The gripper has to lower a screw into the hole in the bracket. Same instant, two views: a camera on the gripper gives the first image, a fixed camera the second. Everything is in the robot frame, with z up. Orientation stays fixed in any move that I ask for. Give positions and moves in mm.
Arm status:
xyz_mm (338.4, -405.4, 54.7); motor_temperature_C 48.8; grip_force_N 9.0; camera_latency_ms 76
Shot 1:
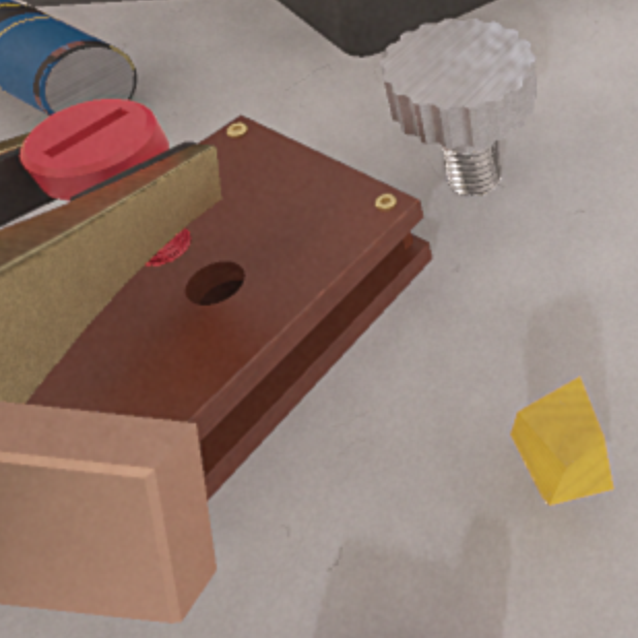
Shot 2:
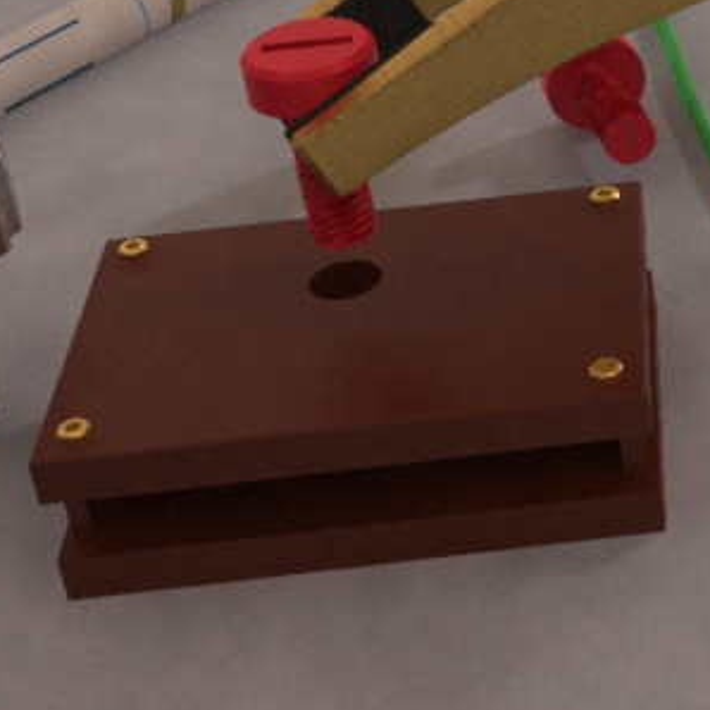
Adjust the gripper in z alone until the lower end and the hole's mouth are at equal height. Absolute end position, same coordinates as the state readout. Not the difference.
(338.4, -405.4, 43.2)

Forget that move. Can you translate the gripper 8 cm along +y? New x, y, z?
(338.4, -325.4, 54.7)
